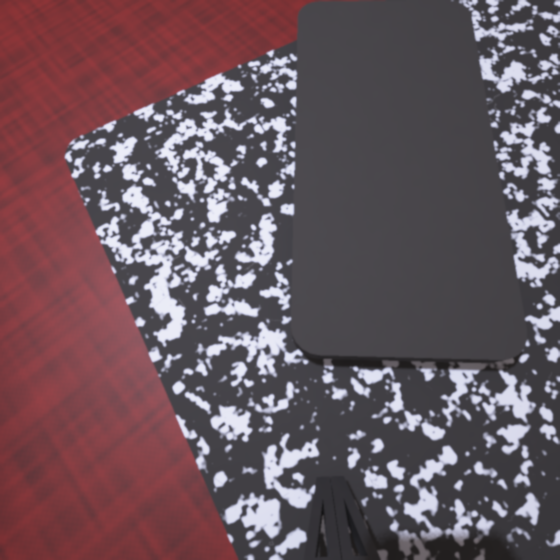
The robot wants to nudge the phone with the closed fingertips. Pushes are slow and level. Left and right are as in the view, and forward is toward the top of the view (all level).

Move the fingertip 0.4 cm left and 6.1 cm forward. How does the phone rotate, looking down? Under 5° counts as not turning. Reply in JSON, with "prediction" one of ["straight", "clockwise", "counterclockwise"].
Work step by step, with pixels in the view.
The push goes from (330, 483) to (310, 289).
In the view, it goes mostly up.
The center of mass is at (390, 156).
The push's line passes left of the center of mass.
Pushing up, left of the center of mass, turns it clockwise.
Answer: {"prediction": "clockwise"}
